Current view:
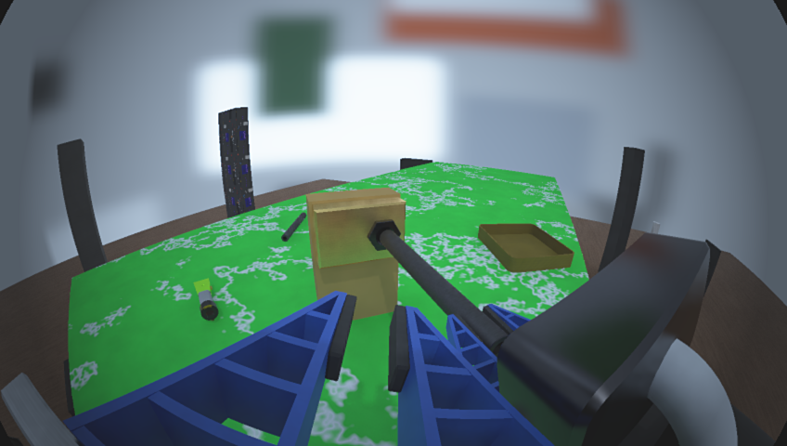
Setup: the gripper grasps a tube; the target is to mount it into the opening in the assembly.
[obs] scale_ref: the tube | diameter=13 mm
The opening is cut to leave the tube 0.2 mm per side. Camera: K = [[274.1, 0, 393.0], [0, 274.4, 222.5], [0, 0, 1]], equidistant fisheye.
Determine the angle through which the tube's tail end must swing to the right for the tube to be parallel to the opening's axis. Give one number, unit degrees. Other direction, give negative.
0.0
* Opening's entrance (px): x=385, y=236
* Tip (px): x=387, y=237
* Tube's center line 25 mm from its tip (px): x=400, y=250
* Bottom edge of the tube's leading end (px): x=387, y=245
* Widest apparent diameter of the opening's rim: 17 px
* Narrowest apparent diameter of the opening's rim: 15 px
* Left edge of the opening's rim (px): x=377, y=237
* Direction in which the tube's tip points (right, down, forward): [-0.37, -0.31, 0.87]
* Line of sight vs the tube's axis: 30.3 degrees
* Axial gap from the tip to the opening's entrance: 6 mm
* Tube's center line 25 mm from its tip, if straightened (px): x=400, y=250
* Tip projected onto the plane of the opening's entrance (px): x=385, y=235
